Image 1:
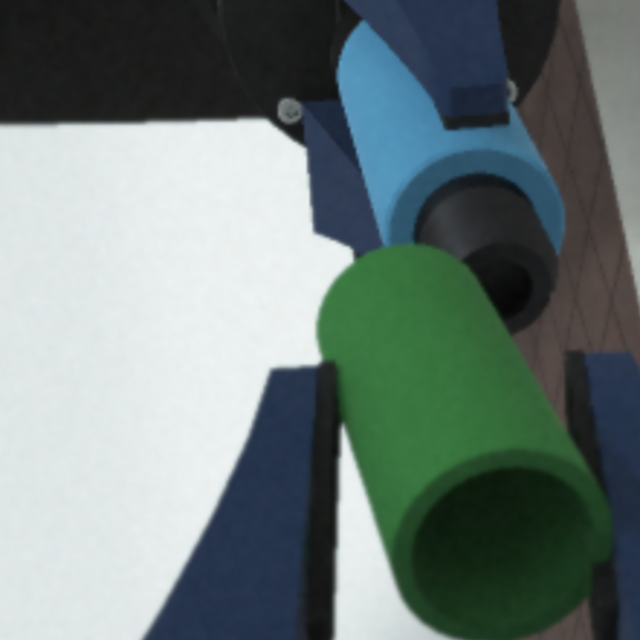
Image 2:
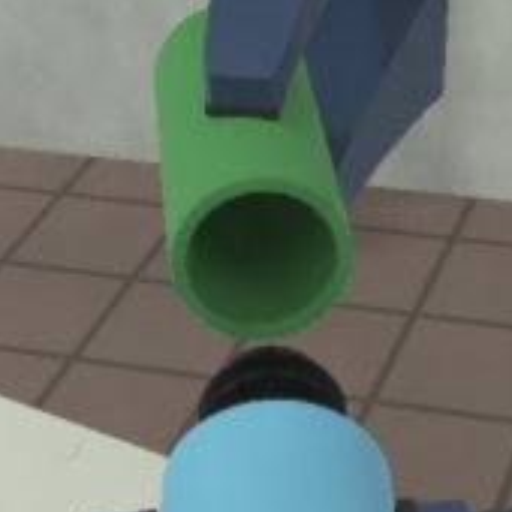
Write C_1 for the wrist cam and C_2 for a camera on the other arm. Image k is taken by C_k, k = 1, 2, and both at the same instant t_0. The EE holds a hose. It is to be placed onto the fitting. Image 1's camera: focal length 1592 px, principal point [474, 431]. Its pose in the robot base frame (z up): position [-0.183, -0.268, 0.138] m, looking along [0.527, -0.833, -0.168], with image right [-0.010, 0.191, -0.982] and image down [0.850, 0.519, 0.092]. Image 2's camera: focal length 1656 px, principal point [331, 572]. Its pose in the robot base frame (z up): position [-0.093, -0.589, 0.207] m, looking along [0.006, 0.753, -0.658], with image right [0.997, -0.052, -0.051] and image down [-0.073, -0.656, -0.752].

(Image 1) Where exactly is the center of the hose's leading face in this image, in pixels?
[402, 325]

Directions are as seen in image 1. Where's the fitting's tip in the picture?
[499, 290]

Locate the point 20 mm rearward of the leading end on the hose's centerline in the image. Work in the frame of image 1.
[436, 401]

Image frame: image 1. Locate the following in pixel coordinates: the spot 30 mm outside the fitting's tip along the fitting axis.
[552, 418]

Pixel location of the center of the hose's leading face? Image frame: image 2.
[262, 261]

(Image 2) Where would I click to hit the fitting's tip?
[271, 393]

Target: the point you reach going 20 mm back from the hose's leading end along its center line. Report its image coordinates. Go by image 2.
[247, 180]

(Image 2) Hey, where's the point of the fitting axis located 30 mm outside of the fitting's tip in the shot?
[265, 251]

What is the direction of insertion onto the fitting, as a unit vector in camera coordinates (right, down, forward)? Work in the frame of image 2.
[0.05, 0.67, -0.74]

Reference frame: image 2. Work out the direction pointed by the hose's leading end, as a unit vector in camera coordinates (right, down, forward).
[0.12, 0.63, -0.77]

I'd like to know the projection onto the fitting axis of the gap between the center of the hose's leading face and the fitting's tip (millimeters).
6.9

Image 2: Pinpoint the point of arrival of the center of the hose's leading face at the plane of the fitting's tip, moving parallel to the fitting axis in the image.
[263, 296]

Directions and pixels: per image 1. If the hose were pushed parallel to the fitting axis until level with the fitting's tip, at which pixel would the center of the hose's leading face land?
[394, 298]

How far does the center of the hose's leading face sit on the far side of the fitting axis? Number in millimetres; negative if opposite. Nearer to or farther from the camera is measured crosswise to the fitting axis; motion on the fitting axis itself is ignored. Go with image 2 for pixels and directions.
-12.7

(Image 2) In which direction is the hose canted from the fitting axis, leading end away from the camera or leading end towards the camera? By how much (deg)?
3° towards

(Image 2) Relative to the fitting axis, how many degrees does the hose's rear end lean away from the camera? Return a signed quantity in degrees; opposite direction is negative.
3
